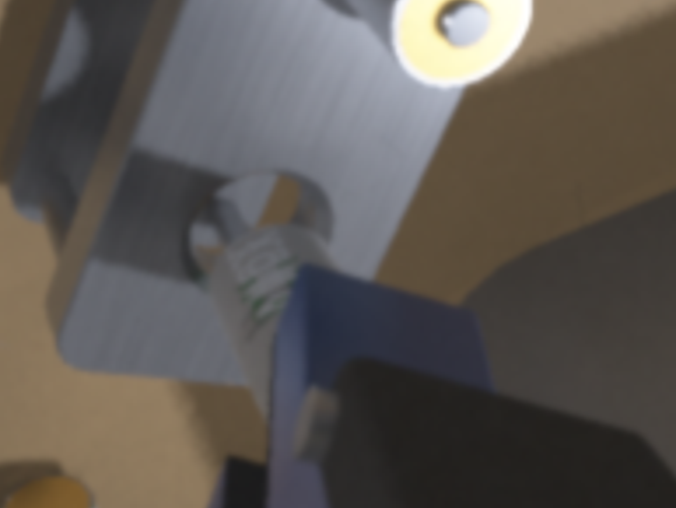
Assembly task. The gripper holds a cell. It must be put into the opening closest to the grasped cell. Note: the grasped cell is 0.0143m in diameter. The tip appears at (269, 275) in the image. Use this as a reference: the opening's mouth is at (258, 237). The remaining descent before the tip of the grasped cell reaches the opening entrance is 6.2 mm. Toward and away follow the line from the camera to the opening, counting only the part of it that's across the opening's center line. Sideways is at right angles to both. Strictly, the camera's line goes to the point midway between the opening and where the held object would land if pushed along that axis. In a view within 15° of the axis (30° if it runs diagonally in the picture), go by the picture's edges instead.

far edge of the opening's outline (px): (281, 281)
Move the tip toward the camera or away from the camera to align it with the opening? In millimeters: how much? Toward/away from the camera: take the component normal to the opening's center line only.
0.4 mm toward
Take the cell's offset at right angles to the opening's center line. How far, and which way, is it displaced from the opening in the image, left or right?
0.9 mm left
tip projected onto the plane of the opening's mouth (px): (252, 243)
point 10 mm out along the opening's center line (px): (286, 289)
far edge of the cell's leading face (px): (291, 317)
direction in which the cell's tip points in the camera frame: [-0.35, -0.52, 0.78]
